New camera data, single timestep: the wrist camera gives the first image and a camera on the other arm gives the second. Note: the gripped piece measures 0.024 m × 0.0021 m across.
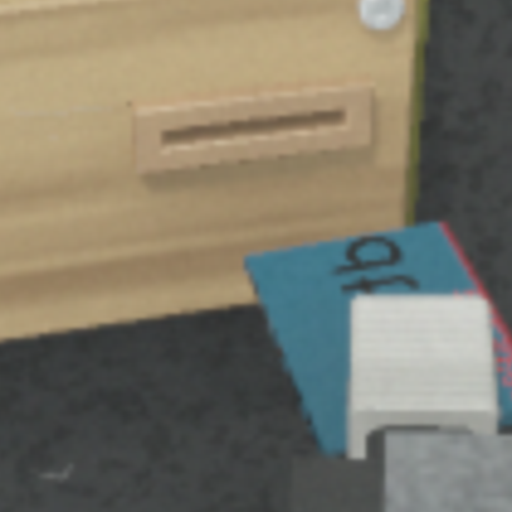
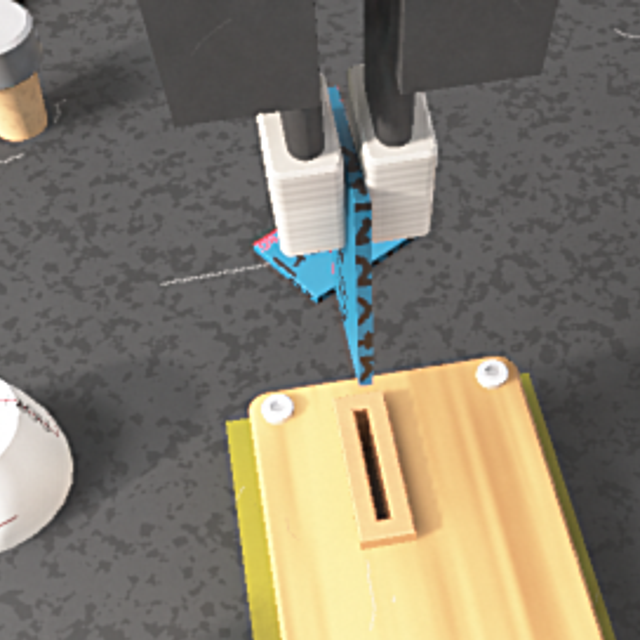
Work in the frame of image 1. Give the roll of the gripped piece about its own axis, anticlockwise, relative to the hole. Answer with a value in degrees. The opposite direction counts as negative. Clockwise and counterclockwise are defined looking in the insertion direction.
0.8

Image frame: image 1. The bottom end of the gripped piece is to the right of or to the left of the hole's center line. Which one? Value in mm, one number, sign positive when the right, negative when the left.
5

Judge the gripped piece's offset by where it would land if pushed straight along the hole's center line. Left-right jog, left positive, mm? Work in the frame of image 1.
5 mm
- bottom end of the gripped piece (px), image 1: (345, 243)
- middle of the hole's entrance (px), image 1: (256, 129)
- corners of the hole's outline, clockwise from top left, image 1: (162, 132), (347, 110), (346, 127), (163, 149)
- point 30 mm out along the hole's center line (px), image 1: (308, 259)
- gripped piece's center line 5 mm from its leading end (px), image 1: (358, 270)
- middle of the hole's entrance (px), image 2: (372, 461)
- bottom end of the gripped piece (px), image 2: (351, 329)
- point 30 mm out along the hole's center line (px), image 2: (361, 346)
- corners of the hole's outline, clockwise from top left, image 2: (354, 409), (367, 406), (391, 517), (377, 519)
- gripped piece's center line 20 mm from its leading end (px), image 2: (348, 220)
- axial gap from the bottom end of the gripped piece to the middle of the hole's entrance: 29 mm
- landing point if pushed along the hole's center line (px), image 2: (363, 442)
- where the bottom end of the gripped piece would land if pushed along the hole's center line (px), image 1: (289, 120)
